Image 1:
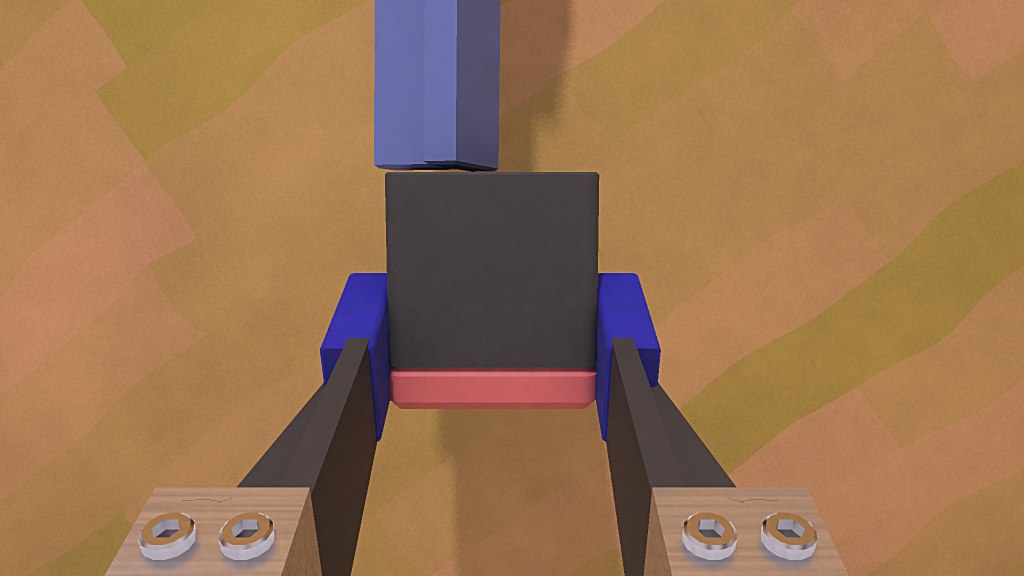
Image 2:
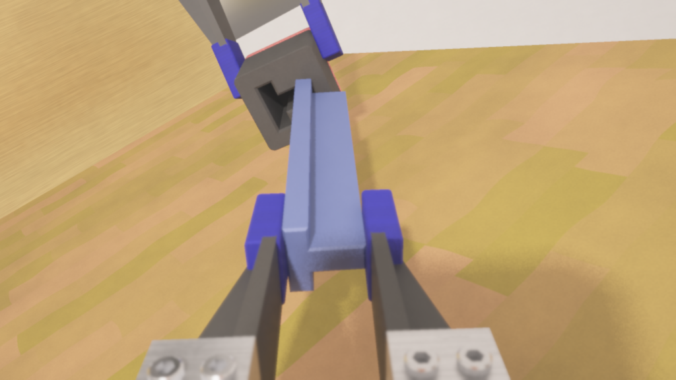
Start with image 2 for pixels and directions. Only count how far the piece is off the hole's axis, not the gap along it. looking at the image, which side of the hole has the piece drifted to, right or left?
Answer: right
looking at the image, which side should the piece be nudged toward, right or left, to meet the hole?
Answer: left
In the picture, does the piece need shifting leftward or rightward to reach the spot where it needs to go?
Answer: It needs shifting leftward.
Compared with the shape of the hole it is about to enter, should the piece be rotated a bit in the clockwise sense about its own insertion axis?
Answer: No
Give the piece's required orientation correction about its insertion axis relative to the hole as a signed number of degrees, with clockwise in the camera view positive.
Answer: -21°
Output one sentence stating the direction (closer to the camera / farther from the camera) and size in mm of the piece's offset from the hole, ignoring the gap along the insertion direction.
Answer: The piece is 2 mm closer to the camera.
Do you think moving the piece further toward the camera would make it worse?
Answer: Yes
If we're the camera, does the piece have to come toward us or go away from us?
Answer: away from us
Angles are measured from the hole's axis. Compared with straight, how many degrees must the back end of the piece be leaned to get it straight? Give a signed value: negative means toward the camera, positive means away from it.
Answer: -3°
